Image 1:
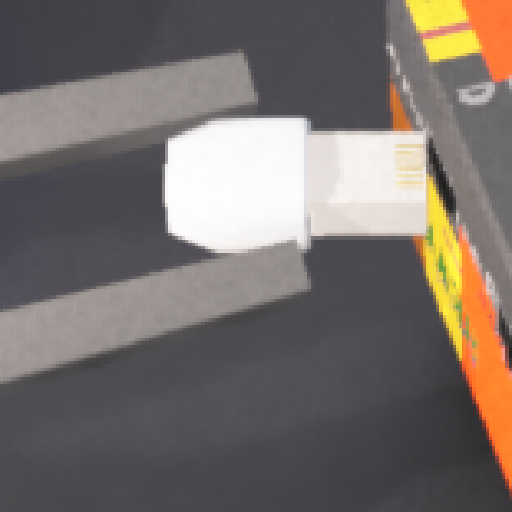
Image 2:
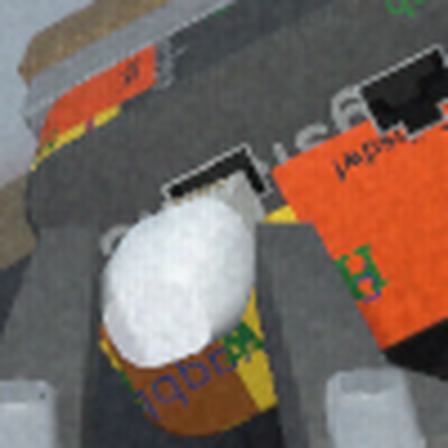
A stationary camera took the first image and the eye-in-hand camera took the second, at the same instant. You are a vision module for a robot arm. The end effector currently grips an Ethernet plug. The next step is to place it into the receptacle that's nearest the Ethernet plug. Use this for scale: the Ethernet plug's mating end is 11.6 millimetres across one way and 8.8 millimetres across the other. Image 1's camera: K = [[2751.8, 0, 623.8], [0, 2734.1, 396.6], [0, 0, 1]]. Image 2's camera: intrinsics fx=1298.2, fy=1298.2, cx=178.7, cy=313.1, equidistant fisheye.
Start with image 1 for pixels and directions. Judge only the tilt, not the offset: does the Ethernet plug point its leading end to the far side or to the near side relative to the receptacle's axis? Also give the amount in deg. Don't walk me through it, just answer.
near side, 9°
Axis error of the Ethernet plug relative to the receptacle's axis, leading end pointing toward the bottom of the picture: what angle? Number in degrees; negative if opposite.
13
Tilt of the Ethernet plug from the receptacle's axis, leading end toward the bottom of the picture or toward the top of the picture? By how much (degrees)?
down, 13°
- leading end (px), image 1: (427, 183)
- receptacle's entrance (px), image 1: (442, 177)
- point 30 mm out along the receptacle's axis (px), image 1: (213, 234)
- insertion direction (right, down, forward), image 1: [0.94, -0.25, 0.22]
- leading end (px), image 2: (216, 207)
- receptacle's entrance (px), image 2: (217, 189)
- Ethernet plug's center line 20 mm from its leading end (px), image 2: (182, 274)
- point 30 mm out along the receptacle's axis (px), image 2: (231, 268)
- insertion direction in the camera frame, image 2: [-0.03, -0.38, 0.92]
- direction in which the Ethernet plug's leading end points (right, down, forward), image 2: [0.22, -0.46, 0.86]
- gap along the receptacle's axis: 1.7 mm
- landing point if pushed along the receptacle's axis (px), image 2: (215, 203)
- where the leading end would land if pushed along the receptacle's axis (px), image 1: (440, 179)
